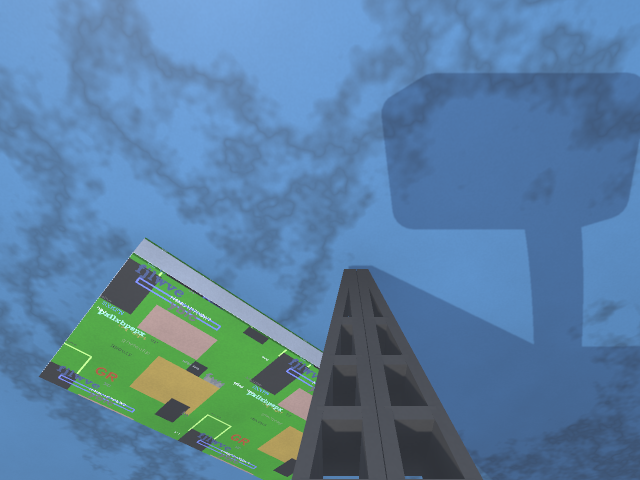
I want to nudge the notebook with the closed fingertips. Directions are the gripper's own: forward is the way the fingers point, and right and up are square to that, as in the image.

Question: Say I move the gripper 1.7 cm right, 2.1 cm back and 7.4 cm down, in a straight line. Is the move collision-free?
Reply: Yes.
